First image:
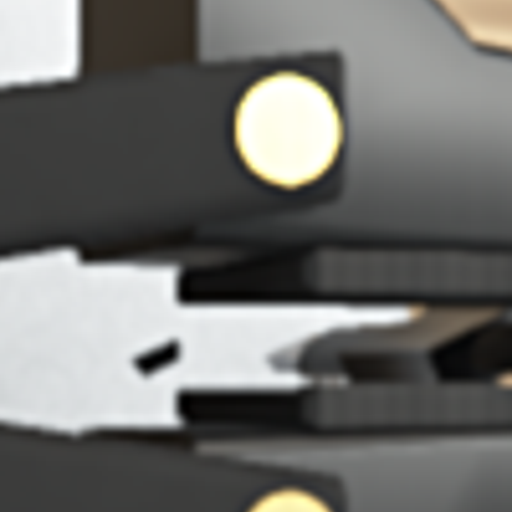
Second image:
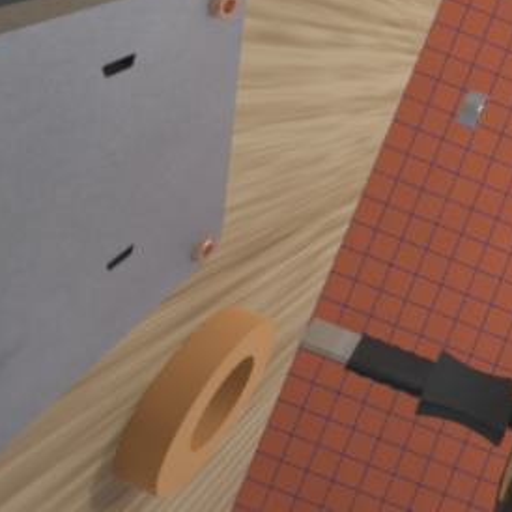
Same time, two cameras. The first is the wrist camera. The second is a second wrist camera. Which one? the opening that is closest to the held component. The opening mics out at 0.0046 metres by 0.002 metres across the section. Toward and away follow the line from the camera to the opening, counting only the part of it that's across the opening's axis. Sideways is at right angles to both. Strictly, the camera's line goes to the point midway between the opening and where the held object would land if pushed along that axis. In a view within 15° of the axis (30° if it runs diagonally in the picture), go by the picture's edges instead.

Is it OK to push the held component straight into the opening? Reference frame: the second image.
Yes. It's lined up and straight, so slide it straight in.
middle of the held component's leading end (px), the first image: (292, 354)
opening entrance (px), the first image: (158, 358)
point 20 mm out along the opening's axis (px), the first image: (242, 355)
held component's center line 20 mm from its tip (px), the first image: (407, 350)
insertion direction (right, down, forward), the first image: [-0.51, -0.01, 0.86]
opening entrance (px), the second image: (120, 258)
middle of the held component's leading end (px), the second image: (306, 331)
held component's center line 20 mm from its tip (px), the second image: (428, 380)
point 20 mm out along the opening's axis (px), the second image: (244, 307)
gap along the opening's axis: 30.0 mm
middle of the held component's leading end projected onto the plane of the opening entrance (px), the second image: (120, 258)
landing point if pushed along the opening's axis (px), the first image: (159, 360)
